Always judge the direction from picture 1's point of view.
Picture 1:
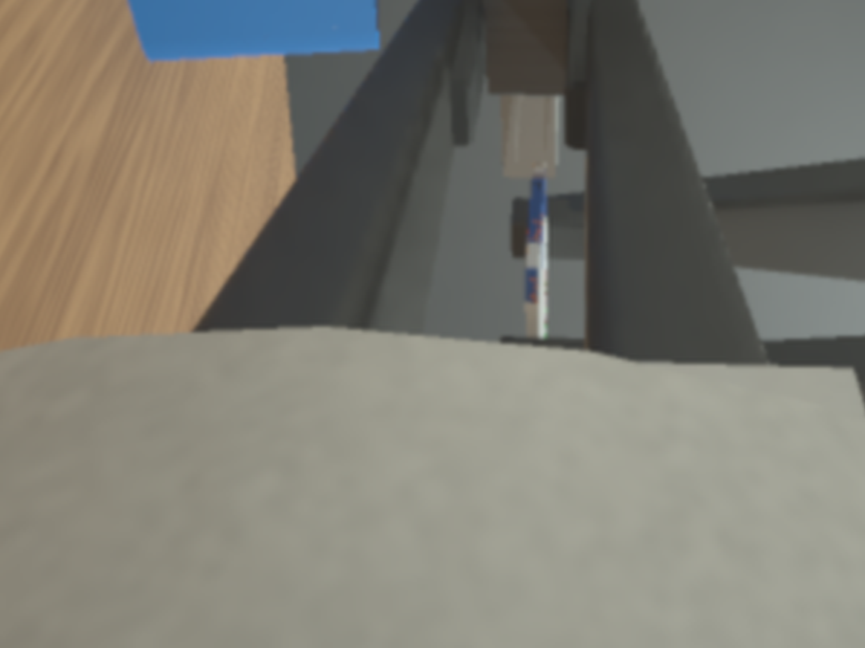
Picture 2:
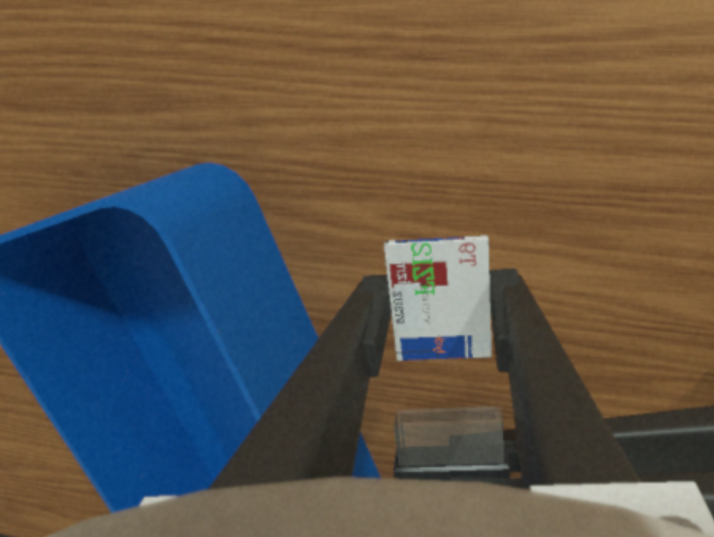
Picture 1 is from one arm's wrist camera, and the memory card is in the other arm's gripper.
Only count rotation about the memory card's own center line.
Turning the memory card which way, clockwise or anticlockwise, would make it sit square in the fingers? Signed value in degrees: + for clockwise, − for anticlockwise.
0.0
